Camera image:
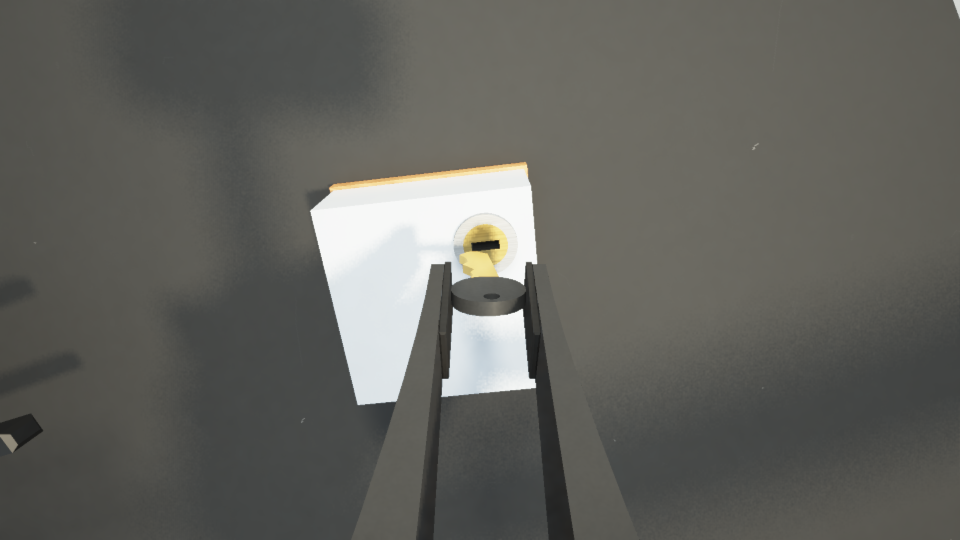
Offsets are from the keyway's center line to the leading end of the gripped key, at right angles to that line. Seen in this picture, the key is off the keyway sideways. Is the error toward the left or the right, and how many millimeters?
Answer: Toward the left, 4.3 mm
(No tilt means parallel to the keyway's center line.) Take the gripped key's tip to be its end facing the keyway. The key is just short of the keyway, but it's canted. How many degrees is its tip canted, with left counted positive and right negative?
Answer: +7°
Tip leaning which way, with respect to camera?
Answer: Away from the camera.
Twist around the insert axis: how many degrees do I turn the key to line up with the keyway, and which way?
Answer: 7°, counterclockwise
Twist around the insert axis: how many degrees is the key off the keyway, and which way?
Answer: 7°, clockwise
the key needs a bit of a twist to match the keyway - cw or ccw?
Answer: ccw
